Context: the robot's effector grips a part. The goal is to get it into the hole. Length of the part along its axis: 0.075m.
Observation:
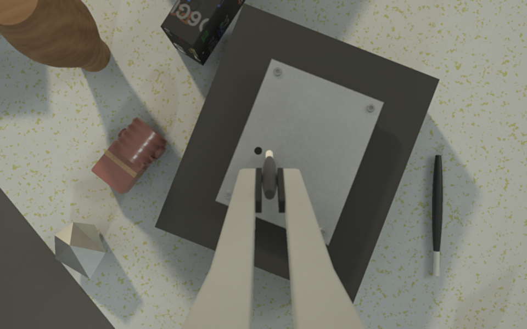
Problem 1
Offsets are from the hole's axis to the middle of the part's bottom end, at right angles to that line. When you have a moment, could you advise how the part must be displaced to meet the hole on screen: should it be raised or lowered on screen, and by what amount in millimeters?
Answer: Raised, 1.6 mm
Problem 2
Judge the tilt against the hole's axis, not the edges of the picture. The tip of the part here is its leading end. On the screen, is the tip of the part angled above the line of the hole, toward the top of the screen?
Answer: Yes
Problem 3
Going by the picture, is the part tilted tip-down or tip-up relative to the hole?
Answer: tip-up
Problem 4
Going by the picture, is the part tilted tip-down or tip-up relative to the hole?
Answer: tip-up
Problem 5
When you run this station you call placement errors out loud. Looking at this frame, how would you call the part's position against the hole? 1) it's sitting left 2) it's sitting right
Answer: 2
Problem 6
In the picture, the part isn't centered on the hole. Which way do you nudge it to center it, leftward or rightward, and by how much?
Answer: Leftward, 5.7 mm
